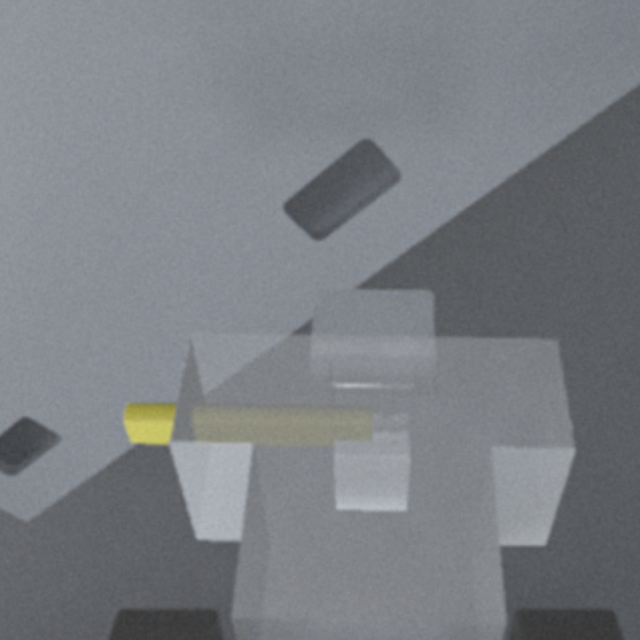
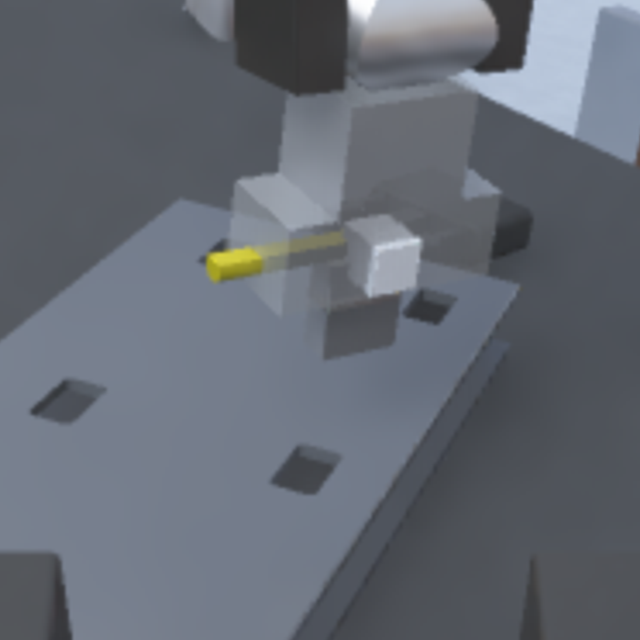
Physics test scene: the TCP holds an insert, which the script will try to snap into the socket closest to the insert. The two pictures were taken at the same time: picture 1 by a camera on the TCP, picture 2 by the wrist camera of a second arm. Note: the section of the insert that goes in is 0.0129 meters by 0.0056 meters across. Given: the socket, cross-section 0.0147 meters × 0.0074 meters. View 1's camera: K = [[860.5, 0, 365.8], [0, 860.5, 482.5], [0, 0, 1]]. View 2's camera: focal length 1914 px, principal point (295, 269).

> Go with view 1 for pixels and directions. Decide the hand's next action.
Tilt the insert's back end 4 degrees to the right and 3 degrees nearer to the camera, pivoting on its tip. Roll it 40 degrees anticlockwise, as seen from its back end. Move the insert 3.0 mm to the left and 1.6 mm nearer to the camera. Then push it straight in.

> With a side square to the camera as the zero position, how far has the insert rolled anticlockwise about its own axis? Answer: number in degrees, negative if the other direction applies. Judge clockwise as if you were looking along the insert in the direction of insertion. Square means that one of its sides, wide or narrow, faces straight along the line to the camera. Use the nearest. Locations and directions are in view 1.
0
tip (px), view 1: (374, 308)
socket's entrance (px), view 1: (341, 192)
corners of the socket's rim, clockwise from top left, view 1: (278, 207), (367, 134), (405, 177), (317, 244)
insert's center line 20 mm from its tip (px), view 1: (372, 449)
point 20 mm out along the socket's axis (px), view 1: (346, 291)
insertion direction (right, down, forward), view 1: [-0.05, -0.76, 0.64]
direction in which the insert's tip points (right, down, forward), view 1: [0.02, -0.80, 0.59]
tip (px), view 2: (348, 344)
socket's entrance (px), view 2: (306, 469)
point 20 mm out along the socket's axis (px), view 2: (324, 349)
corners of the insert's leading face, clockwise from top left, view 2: (303, 343), (373, 328), (392, 345), (322, 361)
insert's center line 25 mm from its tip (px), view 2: (368, 191)
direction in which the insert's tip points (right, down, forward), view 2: [-0.10, 0.88, 0.47]
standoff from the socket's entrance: 21.1 mm
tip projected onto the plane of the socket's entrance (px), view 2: (329, 470)
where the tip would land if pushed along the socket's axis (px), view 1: (365, 202)
